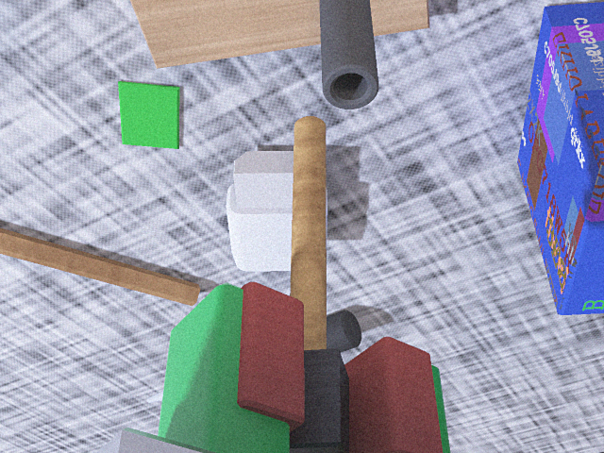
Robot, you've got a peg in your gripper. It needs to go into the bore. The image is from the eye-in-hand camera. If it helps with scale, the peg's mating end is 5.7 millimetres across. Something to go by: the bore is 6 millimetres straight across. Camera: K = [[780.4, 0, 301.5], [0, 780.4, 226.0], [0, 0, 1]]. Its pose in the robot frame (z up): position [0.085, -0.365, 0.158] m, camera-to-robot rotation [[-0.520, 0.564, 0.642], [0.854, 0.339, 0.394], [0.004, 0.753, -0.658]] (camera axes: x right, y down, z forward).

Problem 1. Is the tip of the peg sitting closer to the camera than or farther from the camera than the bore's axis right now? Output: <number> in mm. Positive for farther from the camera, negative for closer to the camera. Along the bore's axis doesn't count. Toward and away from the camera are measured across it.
6.2

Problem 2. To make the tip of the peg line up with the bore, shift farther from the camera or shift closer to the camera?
Closer

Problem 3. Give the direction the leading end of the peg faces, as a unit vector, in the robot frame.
[-0.15, -0.07, -0.99]

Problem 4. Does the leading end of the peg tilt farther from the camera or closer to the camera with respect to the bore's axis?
Closer

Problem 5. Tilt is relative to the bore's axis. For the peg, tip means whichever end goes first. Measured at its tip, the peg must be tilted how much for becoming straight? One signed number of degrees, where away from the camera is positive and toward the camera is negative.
+9°

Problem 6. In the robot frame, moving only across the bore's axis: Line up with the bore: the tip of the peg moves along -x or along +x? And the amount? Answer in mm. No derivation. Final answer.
-x, 9.3 mm

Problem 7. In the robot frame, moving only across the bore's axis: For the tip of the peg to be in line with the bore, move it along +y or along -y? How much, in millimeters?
+y, 2.5 mm

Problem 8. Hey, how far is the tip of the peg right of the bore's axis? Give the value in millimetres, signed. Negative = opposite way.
-7.4

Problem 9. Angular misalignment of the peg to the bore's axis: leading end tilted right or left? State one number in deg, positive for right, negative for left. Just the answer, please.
2

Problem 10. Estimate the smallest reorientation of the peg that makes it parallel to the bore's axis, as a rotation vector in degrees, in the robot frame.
[4, -9, 0]

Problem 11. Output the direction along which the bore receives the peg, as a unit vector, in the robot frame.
[0.00, 0.00, -1.00]

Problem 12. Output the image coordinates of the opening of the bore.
(350, 89)

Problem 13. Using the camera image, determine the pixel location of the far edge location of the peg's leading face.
(310, 130)

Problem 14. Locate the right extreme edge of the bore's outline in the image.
(368, 88)

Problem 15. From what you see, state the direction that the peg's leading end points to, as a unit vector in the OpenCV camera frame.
[0.01, -0.85, 0.53]

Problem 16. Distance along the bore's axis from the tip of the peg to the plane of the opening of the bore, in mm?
1.4 mm

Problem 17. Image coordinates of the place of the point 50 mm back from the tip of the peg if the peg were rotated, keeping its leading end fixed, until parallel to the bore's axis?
(314, 368)

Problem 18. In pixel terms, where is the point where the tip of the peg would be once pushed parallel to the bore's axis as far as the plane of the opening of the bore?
(310, 118)
